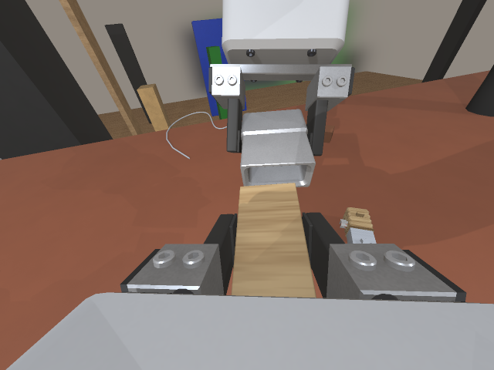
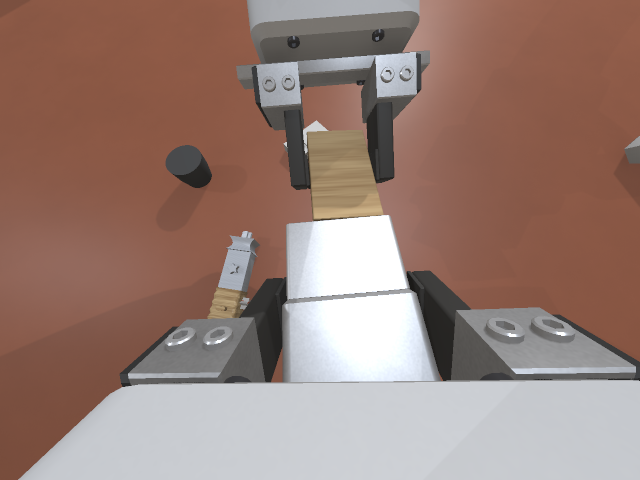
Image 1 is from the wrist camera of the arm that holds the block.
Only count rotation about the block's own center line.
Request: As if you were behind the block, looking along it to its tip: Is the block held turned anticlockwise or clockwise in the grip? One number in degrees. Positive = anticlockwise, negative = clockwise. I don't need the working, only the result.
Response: +3
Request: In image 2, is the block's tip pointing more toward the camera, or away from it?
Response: toward
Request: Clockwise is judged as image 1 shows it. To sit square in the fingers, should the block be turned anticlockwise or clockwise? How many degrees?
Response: clockwise, 3 deg
